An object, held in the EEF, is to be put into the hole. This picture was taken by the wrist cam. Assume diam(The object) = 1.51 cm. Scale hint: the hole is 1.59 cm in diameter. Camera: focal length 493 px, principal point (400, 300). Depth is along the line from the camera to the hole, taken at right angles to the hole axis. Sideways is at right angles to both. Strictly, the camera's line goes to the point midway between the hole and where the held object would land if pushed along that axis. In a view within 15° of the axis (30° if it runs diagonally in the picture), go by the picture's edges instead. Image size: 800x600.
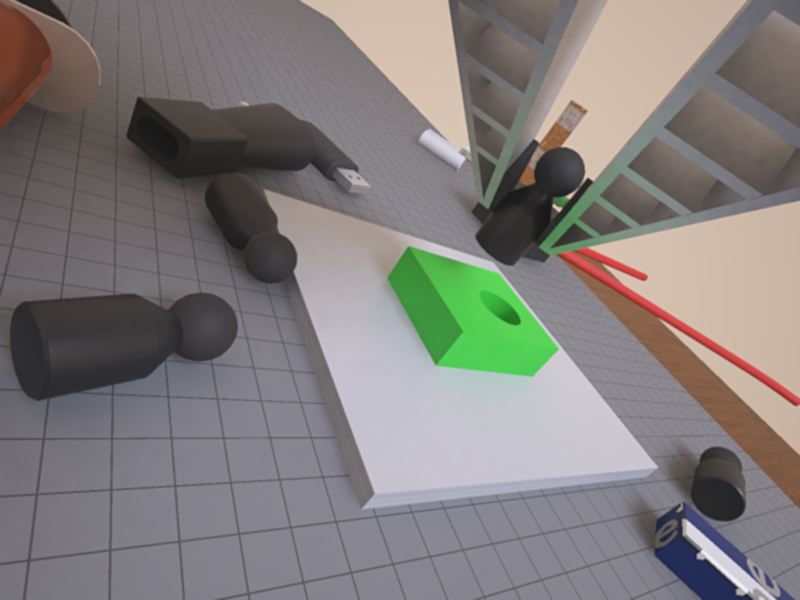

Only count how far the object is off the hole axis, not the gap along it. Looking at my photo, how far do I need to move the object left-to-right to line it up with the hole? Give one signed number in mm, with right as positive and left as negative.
+12 mm
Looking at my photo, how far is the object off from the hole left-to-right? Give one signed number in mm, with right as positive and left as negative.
-12 mm
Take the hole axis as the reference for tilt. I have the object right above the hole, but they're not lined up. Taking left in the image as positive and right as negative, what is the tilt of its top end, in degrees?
-2°
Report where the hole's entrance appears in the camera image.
(500, 307)
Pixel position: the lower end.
(494, 250)
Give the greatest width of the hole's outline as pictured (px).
51
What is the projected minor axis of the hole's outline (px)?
18
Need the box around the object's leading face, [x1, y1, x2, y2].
[475, 234, 512, 266]
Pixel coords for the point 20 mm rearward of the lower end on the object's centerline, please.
(538, 197)
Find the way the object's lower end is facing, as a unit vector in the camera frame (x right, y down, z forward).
[-0.54, 0.70, 0.46]
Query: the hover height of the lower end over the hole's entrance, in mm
14
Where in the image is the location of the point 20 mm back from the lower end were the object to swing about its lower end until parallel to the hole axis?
(536, 195)
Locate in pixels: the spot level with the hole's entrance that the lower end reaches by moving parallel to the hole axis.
(467, 284)
